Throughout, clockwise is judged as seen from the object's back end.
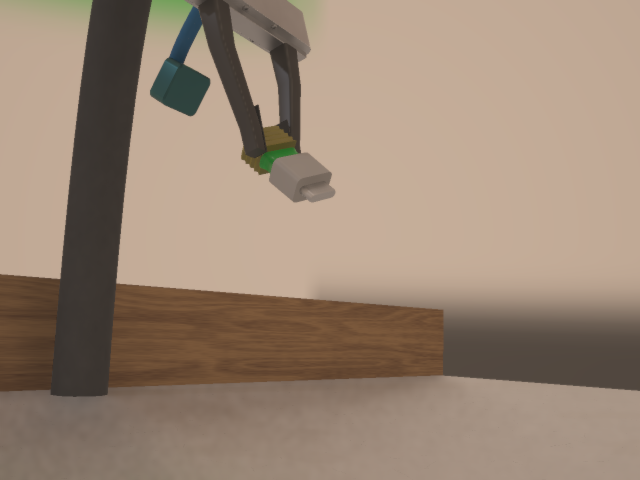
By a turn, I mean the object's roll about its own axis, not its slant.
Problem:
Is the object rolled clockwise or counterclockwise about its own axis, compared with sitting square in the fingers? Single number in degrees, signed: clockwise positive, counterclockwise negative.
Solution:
+27.1
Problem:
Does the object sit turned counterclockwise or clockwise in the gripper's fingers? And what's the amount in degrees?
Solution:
clockwise, 27.1°
